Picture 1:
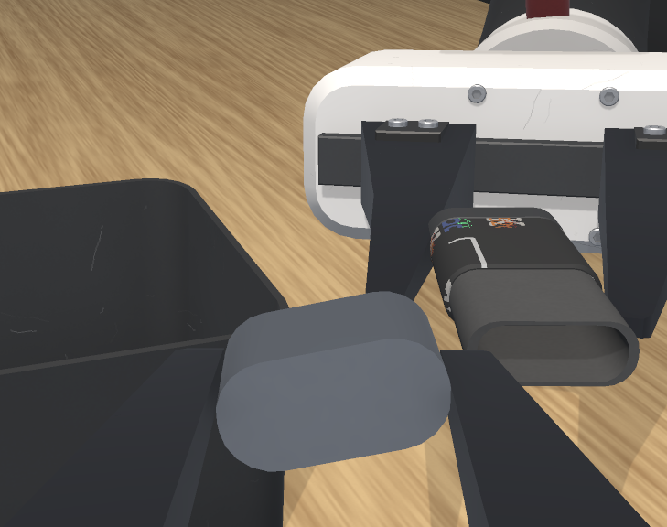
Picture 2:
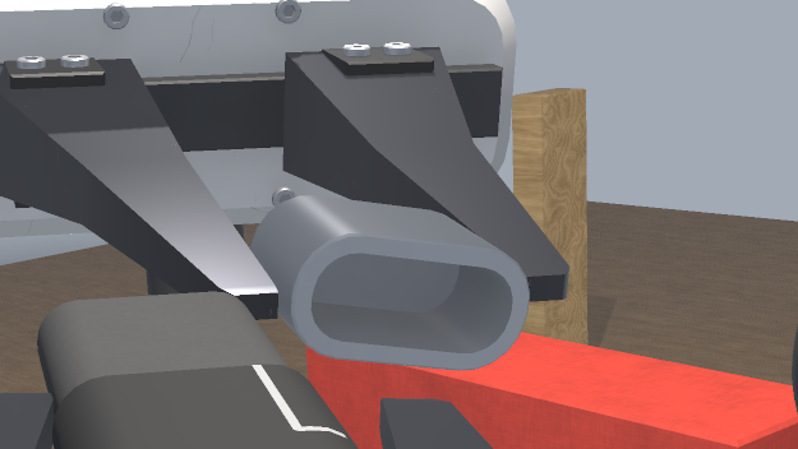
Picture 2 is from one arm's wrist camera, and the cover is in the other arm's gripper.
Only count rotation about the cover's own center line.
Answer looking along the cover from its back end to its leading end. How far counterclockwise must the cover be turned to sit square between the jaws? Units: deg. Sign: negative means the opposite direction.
-11

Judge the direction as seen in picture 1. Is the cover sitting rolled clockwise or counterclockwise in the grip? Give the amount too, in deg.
counterclockwise, 11 deg

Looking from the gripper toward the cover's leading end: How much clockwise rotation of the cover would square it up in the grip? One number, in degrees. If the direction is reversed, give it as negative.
+11
